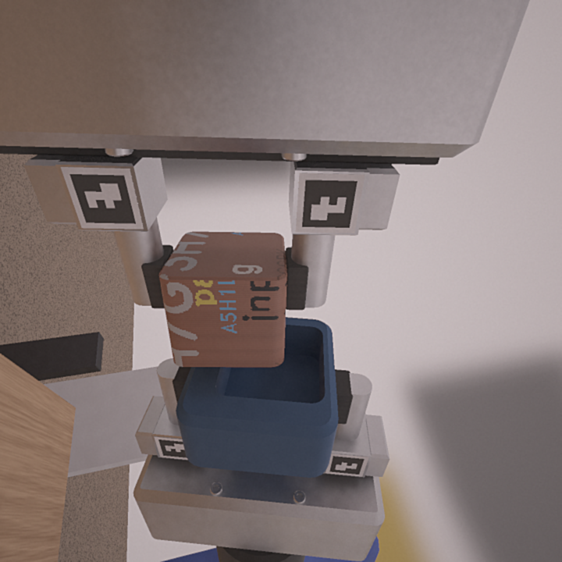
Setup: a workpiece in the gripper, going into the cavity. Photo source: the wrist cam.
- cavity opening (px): (273, 357)
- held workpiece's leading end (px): (233, 333)
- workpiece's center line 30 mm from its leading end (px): (229, 256)
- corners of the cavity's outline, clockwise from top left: (234, 320), (322, 327), (325, 404), (212, 394)
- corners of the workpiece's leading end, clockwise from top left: (195, 307), (279, 307), (281, 367), (173, 366)
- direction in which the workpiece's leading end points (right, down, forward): [-0.03, 0.88, 0.48]
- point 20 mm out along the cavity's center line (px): (275, 314)
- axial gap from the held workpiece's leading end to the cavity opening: 8.3 mm
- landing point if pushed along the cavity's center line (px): (234, 350)
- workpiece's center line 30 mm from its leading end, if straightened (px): (228, 260)
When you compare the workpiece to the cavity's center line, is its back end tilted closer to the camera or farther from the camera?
farther
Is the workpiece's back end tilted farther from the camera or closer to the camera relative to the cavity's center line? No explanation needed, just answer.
farther
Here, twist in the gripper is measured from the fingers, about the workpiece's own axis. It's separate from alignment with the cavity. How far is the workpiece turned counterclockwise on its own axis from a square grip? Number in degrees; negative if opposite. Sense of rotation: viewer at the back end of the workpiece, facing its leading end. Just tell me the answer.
0.0
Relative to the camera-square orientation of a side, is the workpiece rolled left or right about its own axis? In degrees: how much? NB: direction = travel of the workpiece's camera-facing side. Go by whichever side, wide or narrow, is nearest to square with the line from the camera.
left, 7.5°
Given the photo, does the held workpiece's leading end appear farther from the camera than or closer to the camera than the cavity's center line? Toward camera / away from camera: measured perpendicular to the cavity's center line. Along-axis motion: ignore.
farther
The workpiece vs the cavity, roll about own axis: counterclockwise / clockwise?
counterclockwise
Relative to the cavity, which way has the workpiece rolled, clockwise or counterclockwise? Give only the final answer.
counterclockwise
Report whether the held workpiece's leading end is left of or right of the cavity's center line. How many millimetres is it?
left, 14.3 mm
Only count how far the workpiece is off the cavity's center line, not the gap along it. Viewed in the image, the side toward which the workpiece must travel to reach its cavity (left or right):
Right
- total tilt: 5.7°
